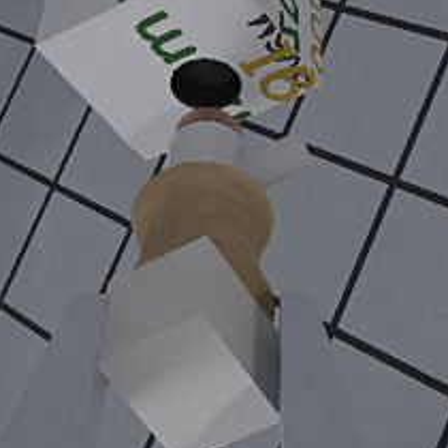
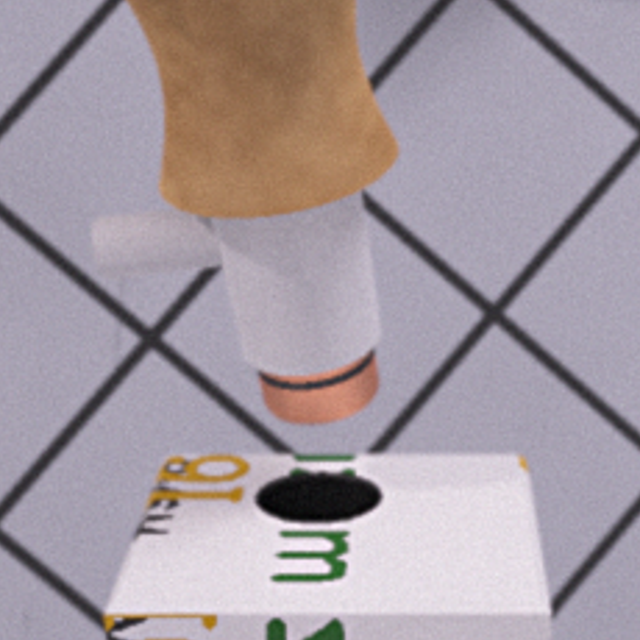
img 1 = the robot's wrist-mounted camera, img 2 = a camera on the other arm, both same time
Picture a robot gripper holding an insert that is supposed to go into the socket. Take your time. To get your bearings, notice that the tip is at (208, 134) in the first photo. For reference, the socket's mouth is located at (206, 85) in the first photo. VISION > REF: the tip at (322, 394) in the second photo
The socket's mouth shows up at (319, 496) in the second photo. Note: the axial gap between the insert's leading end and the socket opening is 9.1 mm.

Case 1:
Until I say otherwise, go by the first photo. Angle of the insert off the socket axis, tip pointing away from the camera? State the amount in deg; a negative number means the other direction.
+13
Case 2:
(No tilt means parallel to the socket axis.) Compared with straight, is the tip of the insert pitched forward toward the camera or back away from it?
The tip is pitched back away from the camera.
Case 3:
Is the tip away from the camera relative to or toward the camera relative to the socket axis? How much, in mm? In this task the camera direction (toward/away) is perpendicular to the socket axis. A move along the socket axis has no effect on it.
2 mm away
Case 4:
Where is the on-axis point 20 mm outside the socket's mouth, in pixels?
(199, 177)
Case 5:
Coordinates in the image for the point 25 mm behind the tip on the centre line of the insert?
(201, 232)
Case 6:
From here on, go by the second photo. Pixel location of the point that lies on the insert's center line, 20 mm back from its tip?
(283, 190)
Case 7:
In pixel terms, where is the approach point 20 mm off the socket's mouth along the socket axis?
(314, 284)
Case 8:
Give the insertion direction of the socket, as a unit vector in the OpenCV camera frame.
[0.00, 0.94, 0.34]
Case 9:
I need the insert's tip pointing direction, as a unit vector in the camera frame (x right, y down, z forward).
[0.13, 0.86, 0.50]
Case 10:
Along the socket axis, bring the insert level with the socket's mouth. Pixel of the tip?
(324, 486)
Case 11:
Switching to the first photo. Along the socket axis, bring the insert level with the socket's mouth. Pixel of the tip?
(211, 94)
